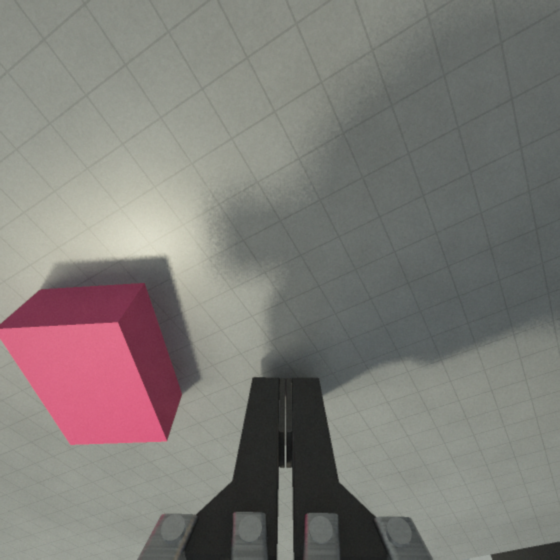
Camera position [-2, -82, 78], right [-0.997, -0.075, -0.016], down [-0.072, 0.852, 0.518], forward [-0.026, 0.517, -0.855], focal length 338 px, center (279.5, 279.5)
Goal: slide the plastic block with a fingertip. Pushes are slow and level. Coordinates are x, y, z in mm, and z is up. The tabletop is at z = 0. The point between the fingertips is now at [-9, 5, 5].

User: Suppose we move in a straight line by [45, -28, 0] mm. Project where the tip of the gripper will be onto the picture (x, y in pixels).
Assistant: [128, 315]

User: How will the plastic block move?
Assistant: It slides, and turns counterclockwise by about 25° (seen from above).
